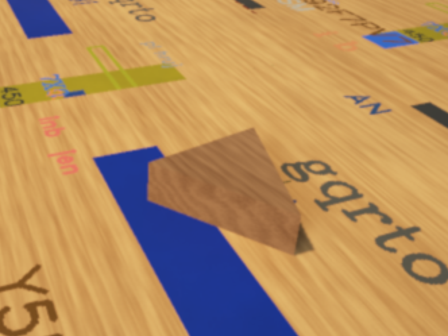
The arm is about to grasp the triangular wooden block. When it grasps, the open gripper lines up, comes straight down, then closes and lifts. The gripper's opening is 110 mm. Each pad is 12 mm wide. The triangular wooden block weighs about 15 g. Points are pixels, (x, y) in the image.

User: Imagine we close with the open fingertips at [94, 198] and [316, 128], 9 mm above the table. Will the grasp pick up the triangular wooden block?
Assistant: Yes
